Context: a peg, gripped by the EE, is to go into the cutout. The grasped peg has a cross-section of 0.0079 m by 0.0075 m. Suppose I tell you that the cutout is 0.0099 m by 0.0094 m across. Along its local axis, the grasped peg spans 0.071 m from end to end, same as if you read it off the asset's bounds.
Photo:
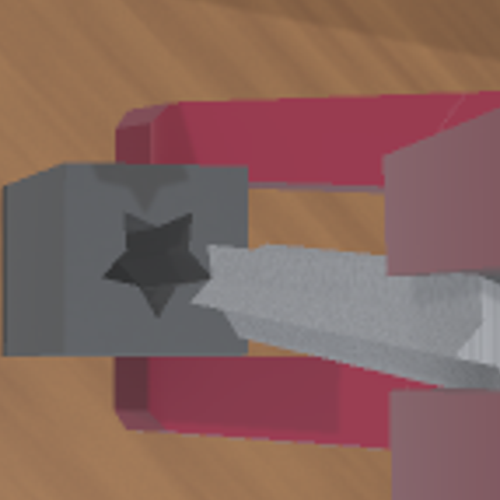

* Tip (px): (238, 285)
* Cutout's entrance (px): (157, 259)
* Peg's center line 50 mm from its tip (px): (416, 315)
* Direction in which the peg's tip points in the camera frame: [-0.32, -0.04, 0.94]
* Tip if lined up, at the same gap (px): (209, 251)
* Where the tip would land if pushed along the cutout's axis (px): (184, 291)
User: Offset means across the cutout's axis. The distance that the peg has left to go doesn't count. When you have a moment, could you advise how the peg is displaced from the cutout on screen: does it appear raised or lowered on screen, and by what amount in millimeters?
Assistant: Lowered, 3 mm
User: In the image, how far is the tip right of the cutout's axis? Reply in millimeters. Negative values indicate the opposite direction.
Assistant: 2
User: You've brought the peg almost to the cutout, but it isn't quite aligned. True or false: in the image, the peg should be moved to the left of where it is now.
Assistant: True
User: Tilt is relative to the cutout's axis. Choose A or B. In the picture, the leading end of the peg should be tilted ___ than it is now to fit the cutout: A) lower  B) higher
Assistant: A
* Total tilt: 4°
